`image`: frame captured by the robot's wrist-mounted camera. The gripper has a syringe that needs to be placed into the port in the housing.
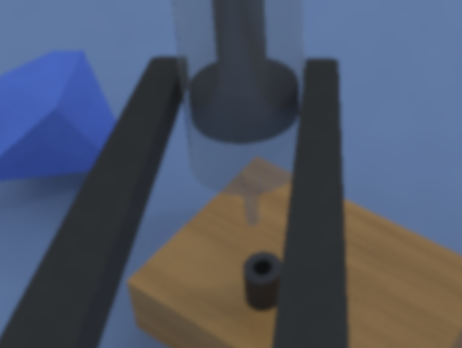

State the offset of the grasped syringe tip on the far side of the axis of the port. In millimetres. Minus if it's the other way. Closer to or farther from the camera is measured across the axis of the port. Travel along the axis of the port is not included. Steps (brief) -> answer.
Tip at (253, 221), port at (262, 267)
Gap along the axis ≈ 11.4 mm
Pushed straight in, it lands at (255, 257)
Its miss has a component of 10.9 px to the far side
Scale that way ≈ 3.84 px/mm
Offset = 10.9 / 3.84 = 2.8 mm
=> 2.8
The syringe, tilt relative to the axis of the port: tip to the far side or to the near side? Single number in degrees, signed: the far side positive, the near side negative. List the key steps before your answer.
If it were straight, the syringe would be seen about 41° from end-on
It's seen about 47° from end-on
Its top leans 47 - 41 = 6° to the far side, so its tip points to the near side
=> -6
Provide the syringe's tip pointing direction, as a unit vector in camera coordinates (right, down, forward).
[-0.03, 0.86, 0.50]
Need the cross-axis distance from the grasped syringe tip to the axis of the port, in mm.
3.1 mm
